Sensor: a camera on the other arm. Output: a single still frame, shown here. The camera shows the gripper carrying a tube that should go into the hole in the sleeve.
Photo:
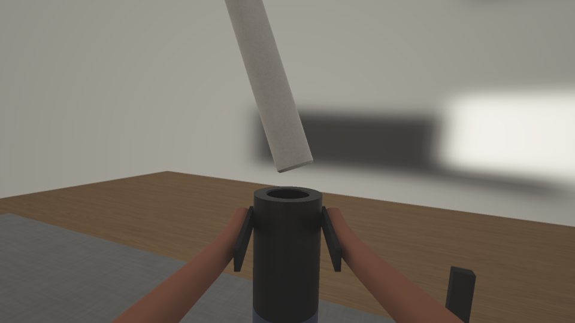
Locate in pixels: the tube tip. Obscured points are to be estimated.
(295, 168)
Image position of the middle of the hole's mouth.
(288, 193)
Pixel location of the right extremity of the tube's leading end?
(312, 163)
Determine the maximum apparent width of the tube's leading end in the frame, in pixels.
34 px
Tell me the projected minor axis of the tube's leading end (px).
1 px
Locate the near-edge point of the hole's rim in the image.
(287, 198)
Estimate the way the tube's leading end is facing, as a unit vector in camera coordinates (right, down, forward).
[0.30, 0.95, -0.06]
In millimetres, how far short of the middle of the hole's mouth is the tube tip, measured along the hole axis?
11.1 mm
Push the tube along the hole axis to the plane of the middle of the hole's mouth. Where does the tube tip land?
(295, 193)
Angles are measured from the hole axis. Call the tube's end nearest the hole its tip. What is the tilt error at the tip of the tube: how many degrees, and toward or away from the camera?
9° toward the camera
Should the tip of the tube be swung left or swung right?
It should be swung left.
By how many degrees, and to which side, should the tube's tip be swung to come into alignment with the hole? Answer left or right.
19 degrees, left
